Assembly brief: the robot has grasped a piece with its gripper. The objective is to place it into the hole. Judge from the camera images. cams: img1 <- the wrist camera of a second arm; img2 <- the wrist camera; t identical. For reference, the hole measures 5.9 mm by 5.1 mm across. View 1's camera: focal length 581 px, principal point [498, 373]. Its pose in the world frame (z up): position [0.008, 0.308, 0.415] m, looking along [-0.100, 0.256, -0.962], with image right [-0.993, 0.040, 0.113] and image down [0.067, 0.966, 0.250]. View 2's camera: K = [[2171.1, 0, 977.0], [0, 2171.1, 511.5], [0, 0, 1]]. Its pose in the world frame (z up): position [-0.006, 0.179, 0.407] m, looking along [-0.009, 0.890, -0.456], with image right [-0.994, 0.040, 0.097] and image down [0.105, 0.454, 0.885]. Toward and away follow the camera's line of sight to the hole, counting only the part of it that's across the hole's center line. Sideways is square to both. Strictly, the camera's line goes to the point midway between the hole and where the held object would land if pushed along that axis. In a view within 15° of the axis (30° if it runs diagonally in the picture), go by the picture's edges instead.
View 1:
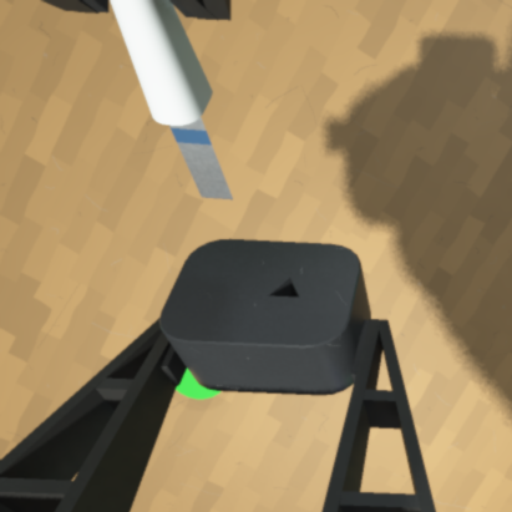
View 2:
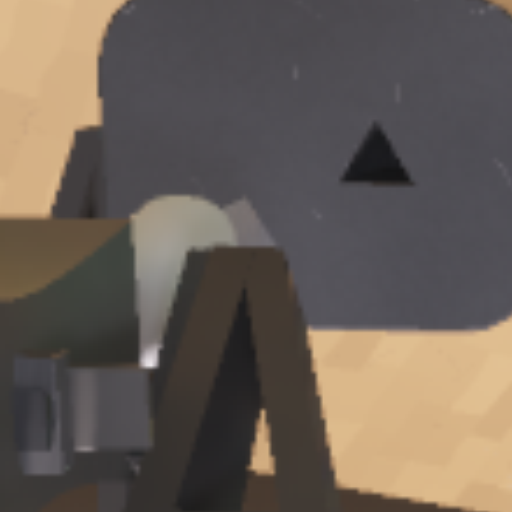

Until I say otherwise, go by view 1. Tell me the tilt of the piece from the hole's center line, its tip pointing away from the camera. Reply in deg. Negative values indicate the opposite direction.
+3
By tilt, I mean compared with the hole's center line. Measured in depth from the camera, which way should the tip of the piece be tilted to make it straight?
Toward the camera
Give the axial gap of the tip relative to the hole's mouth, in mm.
25.2 mm
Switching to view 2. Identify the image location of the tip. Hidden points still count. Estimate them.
[248, 237]
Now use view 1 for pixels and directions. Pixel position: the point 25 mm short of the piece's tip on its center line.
[151, 25]
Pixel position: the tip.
[220, 192]
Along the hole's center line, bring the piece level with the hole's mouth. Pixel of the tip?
[266, 302]
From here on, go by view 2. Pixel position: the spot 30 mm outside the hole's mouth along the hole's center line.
[269, 193]
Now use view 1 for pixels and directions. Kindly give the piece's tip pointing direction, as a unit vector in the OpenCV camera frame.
[-0.07, 0.54, 0.84]
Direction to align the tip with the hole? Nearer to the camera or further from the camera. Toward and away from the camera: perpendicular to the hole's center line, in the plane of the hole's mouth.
further
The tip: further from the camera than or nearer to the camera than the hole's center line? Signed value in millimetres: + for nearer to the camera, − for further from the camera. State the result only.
+1.7
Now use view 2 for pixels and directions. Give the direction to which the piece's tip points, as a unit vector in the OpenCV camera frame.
[-0.06, -0.27, 0.96]
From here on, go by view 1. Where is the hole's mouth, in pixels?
[285, 289]
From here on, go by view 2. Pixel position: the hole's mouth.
[375, 161]
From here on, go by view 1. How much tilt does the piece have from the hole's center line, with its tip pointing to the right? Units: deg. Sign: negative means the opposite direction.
0
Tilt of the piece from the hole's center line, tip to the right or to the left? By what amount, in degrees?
0 deg
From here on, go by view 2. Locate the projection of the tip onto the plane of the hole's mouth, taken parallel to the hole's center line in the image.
[340, 204]
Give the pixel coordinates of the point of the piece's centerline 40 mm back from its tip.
[46, 352]
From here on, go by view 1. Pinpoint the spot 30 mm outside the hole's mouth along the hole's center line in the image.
[235, 153]
